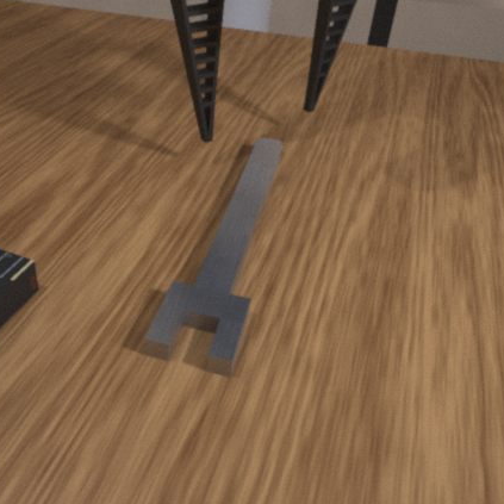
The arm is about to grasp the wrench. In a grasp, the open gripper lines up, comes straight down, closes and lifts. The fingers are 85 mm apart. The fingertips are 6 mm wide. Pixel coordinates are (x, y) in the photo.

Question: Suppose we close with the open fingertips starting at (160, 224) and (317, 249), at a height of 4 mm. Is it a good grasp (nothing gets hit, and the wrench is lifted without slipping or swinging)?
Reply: Yes.
